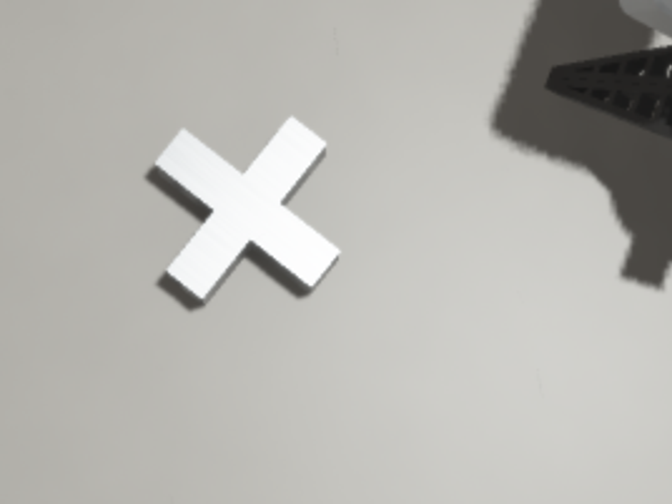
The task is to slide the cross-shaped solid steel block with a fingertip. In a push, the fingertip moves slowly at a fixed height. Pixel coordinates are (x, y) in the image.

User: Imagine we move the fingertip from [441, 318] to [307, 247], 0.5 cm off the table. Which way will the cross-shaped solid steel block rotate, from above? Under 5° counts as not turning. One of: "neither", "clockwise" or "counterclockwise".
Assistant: neither
